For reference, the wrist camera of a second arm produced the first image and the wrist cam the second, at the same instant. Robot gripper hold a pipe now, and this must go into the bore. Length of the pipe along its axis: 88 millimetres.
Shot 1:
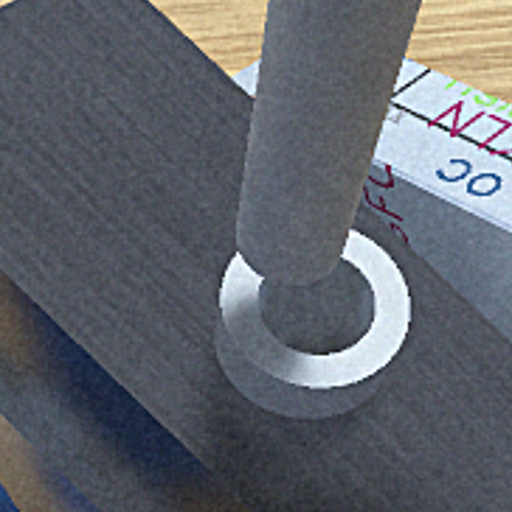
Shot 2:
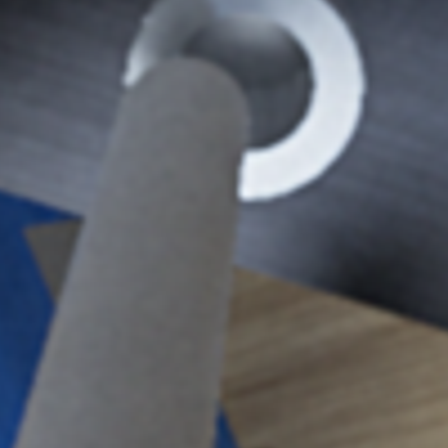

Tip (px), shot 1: [291, 237]
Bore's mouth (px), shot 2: [244, 84]

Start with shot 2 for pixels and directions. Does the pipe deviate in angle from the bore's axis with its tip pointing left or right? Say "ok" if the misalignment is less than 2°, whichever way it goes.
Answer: ok
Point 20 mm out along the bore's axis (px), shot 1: [347, 208]

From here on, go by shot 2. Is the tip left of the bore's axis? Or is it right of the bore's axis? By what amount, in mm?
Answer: 4.2 mm left

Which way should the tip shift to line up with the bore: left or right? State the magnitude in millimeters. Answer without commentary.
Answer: 4.2 mm right
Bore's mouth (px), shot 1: [317, 302]
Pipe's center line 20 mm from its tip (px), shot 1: [313, 137]
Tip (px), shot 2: [184, 120]

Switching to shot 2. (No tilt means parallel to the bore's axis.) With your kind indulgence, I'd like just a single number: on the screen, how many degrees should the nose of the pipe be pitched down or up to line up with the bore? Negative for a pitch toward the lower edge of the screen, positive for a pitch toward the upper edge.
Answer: -4°

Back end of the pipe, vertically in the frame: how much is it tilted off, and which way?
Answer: 4°, down
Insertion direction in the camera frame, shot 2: [-0.04, -0.22, 0.97]
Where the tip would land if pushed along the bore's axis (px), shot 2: [193, 89]
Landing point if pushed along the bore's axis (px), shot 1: [278, 286]
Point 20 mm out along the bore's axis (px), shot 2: [233, 144]
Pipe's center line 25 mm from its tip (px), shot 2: [161, 229]

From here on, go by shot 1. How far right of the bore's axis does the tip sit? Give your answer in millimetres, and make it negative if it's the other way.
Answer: -4.2
